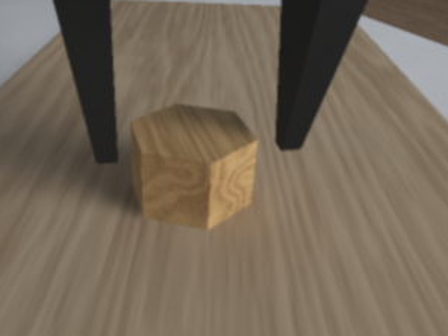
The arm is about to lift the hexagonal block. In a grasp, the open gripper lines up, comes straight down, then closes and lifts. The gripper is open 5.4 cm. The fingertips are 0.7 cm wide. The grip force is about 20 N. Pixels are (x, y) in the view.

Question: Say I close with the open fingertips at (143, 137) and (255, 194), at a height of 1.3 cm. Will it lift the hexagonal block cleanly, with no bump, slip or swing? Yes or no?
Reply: Yes
